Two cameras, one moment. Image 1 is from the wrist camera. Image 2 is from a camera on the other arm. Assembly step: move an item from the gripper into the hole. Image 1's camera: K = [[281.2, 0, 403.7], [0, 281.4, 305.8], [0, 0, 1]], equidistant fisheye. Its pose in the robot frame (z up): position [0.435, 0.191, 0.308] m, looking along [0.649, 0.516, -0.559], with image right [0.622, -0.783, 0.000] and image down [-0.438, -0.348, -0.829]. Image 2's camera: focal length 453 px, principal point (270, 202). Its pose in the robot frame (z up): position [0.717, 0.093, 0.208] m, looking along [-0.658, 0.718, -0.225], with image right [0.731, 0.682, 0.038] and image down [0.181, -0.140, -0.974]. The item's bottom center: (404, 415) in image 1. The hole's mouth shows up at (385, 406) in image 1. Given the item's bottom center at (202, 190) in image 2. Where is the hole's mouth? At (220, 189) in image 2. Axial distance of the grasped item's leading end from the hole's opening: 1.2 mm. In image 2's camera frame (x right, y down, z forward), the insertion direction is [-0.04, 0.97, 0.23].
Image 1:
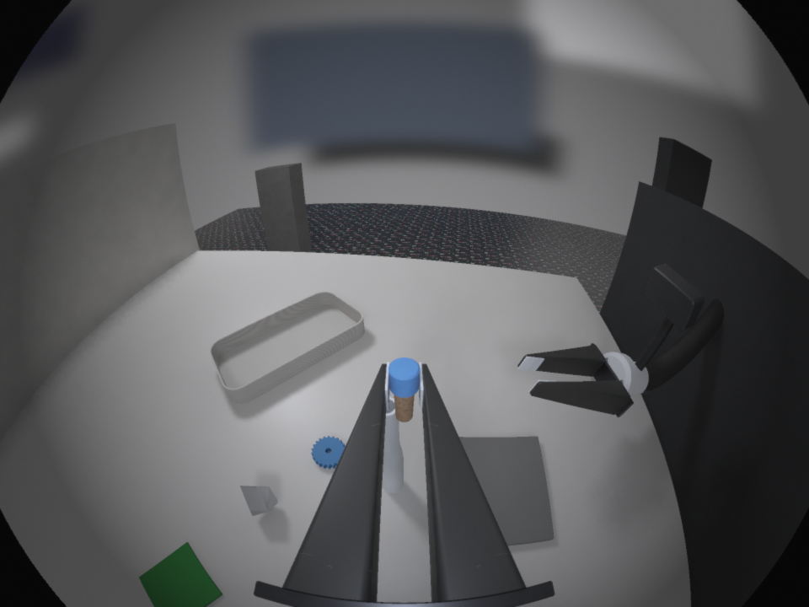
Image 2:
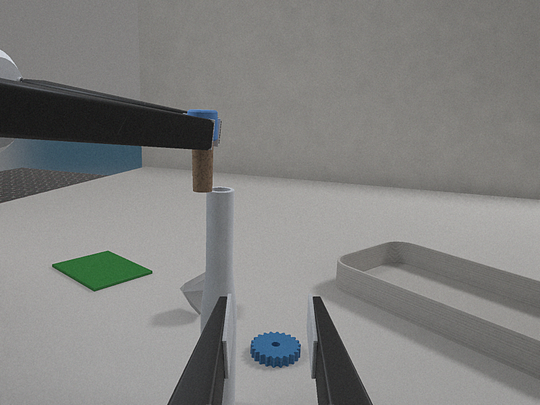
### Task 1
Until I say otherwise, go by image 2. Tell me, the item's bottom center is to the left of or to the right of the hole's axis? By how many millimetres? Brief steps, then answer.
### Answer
Bottom at (202, 190), hole at (220, 189)
Gap along the axis ≈ 1.2 mm
Pushed straight in, it lands at (202, 192)
Its miss has a component of 17.8 px to the left
Scale that way ≈ 1.71 px/mm
Offset = 17.8 / 1.71 = 10.4 mm
So: 10.4 mm left

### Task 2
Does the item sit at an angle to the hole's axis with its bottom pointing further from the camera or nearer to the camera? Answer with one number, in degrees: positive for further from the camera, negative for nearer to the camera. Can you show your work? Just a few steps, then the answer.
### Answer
If it were straight, the item would be seen about 78° from end-on
It's seen about 78° from end-on
Its upper end leans 78 - 78 = 0°
So: 0

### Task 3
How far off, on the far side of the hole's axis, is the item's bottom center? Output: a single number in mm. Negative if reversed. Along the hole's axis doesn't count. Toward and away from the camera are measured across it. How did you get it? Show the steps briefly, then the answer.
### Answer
Image 2: bottom at (202, 190), hole at (220, 189)
Image 1: bottom at (404, 415), hole at (385, 406)
Let g be the gap along the axis, d the offset away from image 2's camera, and s the offset to the right in image 2
s ≈ -10.5 mm
In image 2 it looks -0.9 mm out along the axis: 0.98 g + 0.2 d = -0.9
In image 1 it looks 11.2 mm across the axis (right is positive): -1.0 d - 0.09 s = 11.2
Solving: g = 1.2 mm, d = -10.3 mm
So: -10.3

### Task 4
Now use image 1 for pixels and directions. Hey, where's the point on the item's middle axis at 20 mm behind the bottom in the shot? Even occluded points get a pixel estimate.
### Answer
(404, 396)

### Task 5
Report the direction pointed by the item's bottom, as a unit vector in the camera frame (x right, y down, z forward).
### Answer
[0.00, 0.83, 0.56]

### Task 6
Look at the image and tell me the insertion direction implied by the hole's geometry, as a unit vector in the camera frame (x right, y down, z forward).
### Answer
[0.00, 0.83, 0.56]

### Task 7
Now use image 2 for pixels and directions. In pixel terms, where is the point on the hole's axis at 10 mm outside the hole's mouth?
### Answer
(220, 173)

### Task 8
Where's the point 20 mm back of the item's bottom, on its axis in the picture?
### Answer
(202, 156)

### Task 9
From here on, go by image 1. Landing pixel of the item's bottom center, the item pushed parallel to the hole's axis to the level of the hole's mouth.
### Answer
(404, 416)

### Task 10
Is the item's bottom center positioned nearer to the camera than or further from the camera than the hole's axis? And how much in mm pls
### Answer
8.9 mm nearer

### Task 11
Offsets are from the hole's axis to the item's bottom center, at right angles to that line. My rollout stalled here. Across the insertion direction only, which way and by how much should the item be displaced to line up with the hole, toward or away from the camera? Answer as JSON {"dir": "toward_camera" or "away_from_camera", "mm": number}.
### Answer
{"dir": "away_from_camera", "mm": 8.9}
